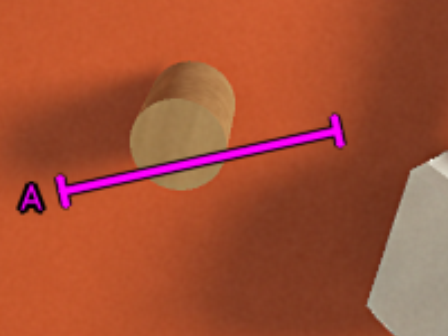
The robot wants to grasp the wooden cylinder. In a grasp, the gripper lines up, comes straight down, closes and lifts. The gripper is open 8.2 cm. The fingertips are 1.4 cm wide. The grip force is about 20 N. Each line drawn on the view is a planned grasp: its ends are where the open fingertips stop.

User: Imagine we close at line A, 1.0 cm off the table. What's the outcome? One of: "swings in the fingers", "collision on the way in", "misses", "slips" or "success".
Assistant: success
